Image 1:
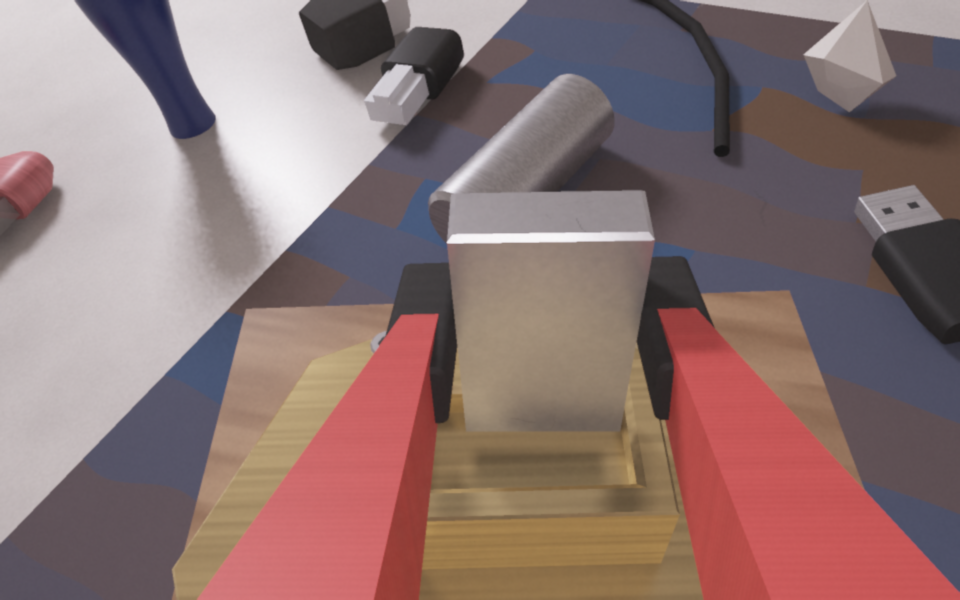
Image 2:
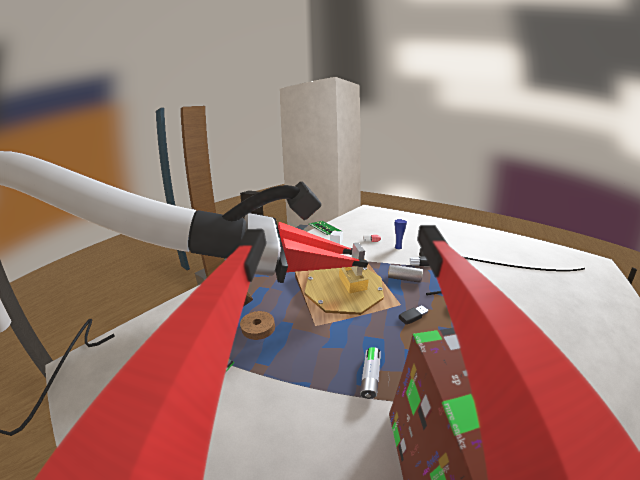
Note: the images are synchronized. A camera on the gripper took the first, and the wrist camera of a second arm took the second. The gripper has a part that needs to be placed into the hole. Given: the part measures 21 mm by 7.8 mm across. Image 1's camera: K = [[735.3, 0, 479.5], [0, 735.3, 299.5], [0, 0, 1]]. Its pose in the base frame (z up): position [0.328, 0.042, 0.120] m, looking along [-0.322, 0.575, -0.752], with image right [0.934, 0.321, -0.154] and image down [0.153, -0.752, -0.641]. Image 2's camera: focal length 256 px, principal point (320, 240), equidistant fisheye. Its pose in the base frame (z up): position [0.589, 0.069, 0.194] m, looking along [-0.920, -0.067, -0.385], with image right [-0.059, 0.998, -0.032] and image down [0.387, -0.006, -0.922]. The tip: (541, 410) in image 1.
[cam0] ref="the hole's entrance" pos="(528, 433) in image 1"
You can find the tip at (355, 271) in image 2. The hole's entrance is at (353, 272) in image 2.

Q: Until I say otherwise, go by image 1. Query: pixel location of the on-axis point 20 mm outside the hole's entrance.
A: (529, 349)

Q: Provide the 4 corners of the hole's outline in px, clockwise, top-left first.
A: (429, 390), (622, 384), (637, 480), (425, 486)

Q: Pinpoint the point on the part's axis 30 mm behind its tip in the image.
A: (547, 257)

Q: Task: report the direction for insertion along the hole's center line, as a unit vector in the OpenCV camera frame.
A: [0.04, 0.65, 0.76]

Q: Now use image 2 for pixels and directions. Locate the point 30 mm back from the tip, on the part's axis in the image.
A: (358, 251)

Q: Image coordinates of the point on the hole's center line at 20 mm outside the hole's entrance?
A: (354, 259)

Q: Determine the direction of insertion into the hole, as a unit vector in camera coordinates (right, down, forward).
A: [0.00, 0.87, 0.48]

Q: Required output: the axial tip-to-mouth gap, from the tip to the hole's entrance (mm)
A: 3 mm

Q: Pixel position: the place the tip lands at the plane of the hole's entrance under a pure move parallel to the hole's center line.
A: (355, 272)

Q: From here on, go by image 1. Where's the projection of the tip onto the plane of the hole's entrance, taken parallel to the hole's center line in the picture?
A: (541, 420)

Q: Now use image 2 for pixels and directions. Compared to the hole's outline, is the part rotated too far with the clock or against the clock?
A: with

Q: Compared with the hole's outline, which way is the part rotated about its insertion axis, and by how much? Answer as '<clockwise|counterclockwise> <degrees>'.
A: clockwise 2

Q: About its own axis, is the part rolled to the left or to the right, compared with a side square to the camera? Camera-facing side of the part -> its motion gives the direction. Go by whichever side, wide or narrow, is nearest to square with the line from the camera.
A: Right

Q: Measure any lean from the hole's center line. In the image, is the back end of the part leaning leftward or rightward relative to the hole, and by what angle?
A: Rightward, 2°

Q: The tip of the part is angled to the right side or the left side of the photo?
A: It is angled to the left side.

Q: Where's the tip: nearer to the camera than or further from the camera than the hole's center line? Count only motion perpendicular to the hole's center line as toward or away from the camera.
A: Nearer

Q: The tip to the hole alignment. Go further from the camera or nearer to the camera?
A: Further

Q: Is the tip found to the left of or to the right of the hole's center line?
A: Right

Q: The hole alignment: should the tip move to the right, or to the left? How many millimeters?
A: Left, 3 mm

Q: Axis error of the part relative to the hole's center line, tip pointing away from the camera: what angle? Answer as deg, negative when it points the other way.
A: -1
